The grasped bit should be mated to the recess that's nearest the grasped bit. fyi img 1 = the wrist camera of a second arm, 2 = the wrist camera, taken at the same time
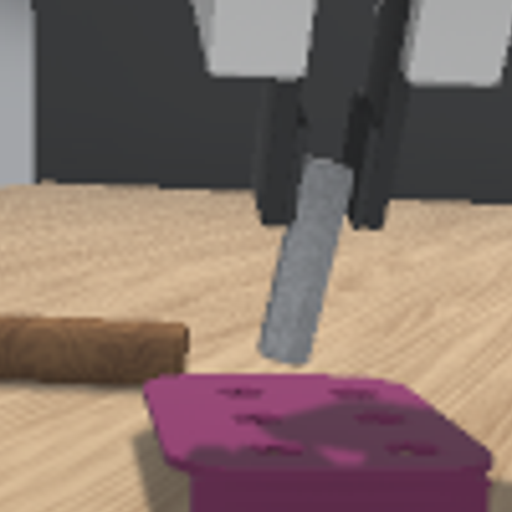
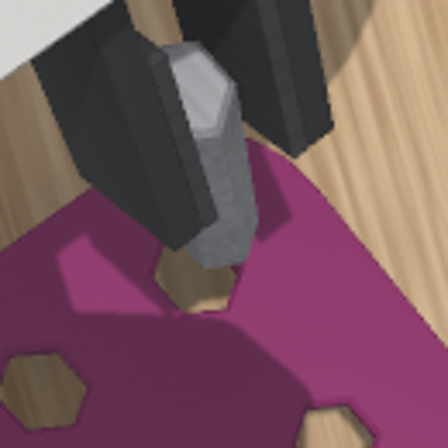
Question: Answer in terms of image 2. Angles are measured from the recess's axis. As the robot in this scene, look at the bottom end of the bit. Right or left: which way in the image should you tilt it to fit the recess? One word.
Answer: left

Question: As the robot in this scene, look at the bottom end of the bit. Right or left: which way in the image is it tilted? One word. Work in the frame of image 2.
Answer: right

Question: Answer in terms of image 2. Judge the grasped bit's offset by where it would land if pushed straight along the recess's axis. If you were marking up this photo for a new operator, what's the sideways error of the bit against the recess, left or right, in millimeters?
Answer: Right, 1.3 mm

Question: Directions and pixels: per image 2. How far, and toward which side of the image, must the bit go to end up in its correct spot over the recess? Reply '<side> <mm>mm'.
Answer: left 1.3mm

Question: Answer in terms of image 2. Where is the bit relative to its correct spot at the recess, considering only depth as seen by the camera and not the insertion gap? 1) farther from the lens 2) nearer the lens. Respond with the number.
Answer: 2

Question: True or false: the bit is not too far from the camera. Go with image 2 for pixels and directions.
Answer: True

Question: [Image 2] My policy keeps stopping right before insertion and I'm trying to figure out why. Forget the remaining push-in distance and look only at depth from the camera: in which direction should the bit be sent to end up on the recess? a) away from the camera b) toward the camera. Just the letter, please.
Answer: a

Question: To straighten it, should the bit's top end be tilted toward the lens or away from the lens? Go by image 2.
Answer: Away from the lens, 6 degrees.

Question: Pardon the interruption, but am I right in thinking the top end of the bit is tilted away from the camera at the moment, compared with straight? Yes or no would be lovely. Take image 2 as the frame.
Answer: No
